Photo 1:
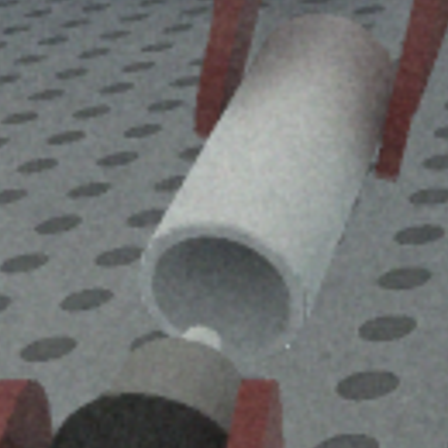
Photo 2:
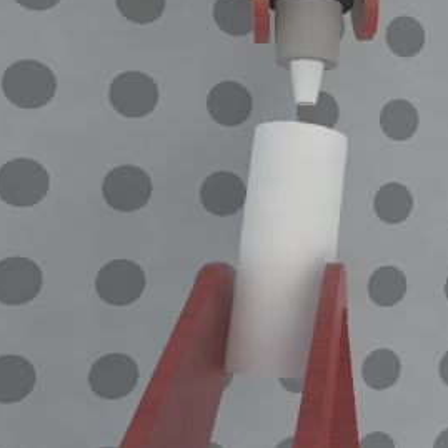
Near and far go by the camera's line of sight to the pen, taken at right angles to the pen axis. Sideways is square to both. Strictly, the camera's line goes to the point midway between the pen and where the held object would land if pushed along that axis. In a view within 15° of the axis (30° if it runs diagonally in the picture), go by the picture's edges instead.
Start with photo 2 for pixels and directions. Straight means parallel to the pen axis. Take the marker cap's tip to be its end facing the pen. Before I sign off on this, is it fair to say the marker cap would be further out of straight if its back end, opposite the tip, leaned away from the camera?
No
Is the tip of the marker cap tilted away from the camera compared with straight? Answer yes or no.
yes
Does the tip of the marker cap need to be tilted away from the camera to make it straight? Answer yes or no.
no
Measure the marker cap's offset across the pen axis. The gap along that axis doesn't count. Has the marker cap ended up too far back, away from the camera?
No
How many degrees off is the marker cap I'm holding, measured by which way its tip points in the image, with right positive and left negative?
5°
